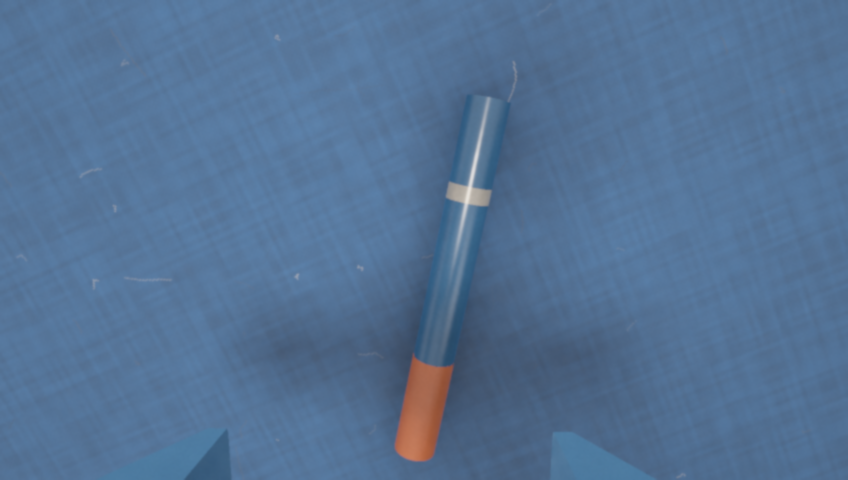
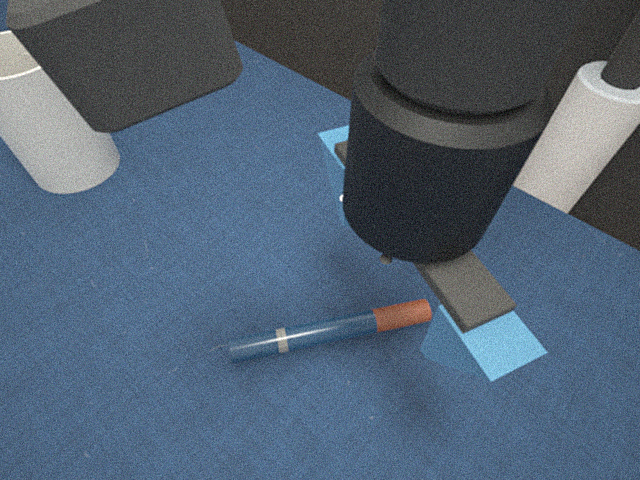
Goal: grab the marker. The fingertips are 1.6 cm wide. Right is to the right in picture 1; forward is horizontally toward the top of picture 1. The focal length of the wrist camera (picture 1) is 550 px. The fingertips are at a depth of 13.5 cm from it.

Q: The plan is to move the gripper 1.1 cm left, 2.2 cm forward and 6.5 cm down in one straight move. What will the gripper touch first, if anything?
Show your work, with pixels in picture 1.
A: Path of the gripper's tip: (389, 458) to (372, 295)
Height above the table: 8.8 cm to 2.3 cm
Nothing is in the way.
Answer: Nothing
